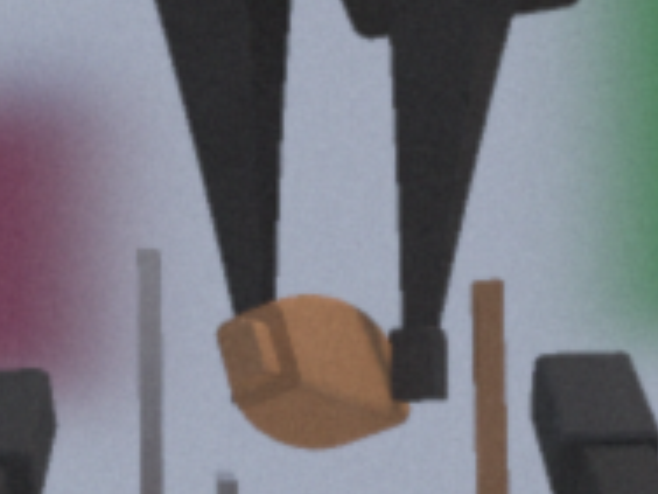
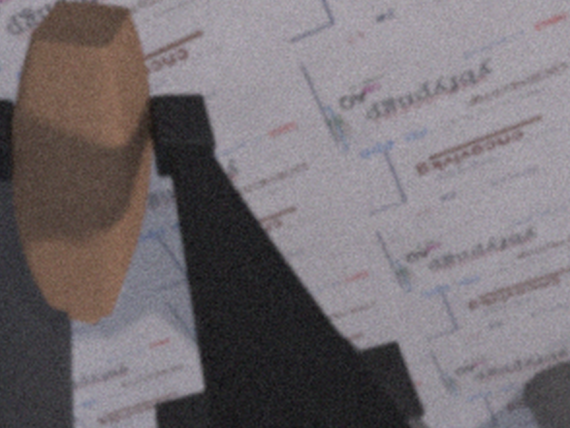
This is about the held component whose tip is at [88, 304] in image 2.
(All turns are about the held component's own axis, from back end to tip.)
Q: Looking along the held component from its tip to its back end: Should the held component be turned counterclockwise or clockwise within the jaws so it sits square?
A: clockwise
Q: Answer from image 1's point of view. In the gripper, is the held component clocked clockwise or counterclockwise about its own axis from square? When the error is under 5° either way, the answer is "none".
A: counterclockwise
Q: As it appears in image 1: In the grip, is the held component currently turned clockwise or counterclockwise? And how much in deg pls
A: 18° counterclockwise
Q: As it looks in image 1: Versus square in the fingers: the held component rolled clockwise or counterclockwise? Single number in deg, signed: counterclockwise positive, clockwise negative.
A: 18
